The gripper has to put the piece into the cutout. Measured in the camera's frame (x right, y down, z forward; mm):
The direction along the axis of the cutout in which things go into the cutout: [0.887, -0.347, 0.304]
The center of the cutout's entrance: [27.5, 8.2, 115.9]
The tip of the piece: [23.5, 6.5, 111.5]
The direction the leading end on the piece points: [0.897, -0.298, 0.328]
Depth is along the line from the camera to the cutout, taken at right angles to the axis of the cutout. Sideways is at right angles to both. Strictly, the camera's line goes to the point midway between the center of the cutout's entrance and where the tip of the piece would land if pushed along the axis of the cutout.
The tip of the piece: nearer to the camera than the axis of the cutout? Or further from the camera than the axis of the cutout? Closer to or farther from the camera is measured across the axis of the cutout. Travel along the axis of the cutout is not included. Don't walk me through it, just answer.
nearer

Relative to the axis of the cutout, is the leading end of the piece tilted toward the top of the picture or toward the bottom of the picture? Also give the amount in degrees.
3 degrees down

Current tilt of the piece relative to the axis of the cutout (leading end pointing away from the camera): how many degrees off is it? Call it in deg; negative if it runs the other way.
2

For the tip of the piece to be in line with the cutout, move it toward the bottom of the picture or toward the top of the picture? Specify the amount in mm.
2.5 mm down
